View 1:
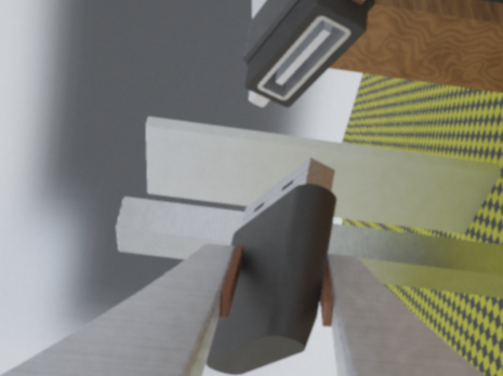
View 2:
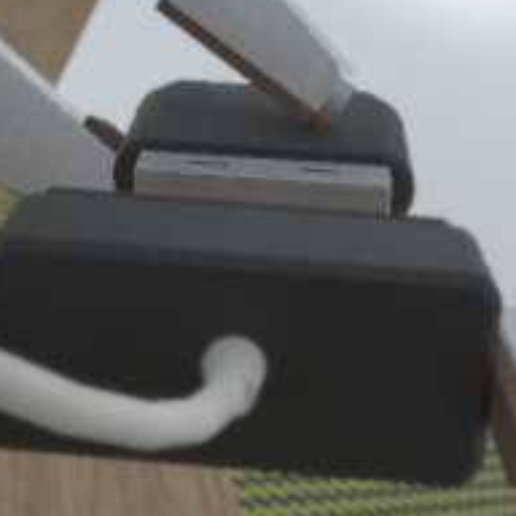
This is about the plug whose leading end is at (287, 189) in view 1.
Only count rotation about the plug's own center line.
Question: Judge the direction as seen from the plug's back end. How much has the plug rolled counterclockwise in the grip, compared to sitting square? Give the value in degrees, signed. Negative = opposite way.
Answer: -29
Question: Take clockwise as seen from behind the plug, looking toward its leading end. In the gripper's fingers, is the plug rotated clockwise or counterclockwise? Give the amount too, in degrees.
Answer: 29° clockwise
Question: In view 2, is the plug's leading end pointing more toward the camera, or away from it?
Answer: Toward
